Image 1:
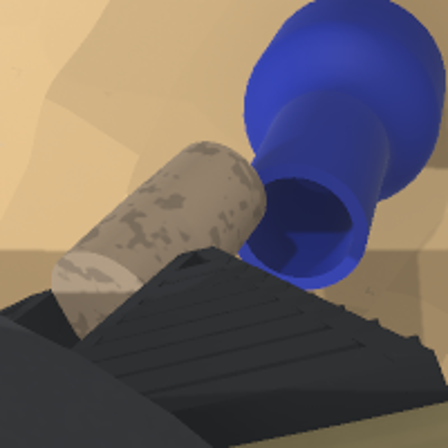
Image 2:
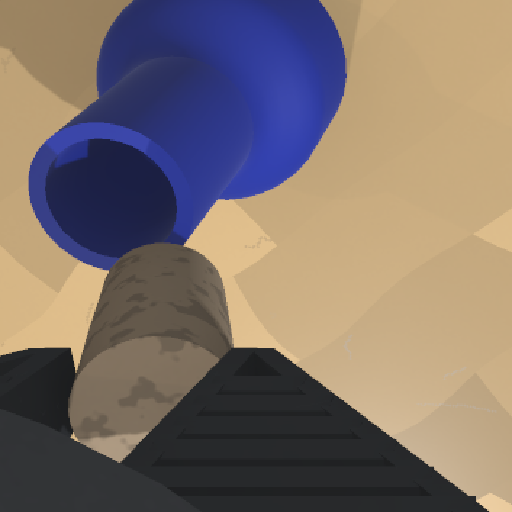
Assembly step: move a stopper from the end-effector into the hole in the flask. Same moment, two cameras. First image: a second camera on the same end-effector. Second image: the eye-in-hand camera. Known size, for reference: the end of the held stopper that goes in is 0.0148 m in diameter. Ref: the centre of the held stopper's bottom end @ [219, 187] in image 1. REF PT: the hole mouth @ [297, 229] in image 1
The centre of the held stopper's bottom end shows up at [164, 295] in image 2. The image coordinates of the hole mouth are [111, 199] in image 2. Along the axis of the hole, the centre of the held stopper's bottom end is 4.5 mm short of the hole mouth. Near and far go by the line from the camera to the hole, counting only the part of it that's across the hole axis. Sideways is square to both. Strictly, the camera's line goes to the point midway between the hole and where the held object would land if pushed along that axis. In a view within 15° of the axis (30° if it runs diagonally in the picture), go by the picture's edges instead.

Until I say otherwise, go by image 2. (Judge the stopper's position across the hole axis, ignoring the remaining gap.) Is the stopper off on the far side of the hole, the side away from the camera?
Yes
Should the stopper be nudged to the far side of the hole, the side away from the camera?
No
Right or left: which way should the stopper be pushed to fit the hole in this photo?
It should be pushed to the left.
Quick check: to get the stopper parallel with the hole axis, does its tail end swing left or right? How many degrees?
11 deg left
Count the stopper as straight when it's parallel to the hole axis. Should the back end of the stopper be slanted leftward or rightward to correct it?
It should be slanted leftward.
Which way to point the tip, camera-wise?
Toward the camera.
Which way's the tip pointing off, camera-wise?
Away from the camera.
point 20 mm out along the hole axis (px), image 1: [267, 309]
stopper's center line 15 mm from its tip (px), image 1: [159, 253]
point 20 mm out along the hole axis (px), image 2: [37, 277]
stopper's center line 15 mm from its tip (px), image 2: [160, 355]
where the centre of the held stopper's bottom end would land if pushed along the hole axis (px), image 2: [177, 278]
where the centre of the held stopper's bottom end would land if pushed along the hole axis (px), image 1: [227, 172]
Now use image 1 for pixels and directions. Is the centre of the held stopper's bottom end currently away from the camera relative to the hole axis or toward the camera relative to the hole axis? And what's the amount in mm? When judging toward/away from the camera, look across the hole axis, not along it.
3.2 mm toward
